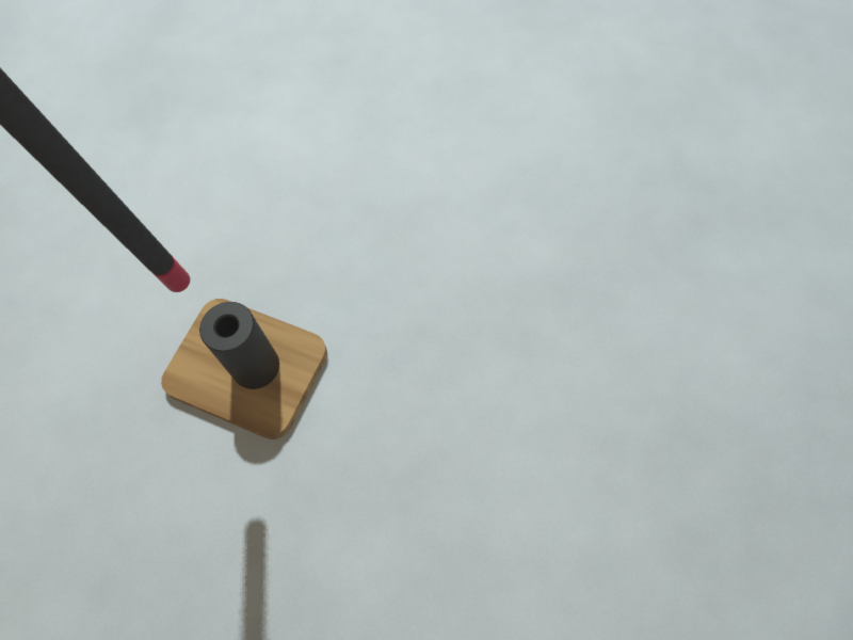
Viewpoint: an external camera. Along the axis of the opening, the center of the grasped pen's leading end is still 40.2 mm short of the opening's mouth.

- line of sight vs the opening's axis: 30 degrees
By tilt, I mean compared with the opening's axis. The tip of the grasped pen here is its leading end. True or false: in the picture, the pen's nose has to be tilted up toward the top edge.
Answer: False
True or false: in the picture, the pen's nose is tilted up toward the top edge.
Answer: True
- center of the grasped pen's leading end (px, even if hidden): (179, 282)
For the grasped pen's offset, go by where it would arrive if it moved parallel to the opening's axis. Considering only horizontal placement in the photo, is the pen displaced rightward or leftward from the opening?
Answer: It's displaced leftward.
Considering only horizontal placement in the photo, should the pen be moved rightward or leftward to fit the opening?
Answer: It should be moved rightward.
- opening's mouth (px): (226, 325)
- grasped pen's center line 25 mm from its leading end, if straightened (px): (145, 238)
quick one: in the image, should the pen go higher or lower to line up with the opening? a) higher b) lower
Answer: a
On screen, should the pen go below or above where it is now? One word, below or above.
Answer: above
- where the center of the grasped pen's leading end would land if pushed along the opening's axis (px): (221, 337)
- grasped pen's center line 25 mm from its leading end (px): (143, 245)
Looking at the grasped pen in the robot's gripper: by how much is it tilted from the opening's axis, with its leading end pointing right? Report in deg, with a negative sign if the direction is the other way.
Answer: 1
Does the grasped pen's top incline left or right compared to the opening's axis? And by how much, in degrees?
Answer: 1 degree left
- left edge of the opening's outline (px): (215, 326)
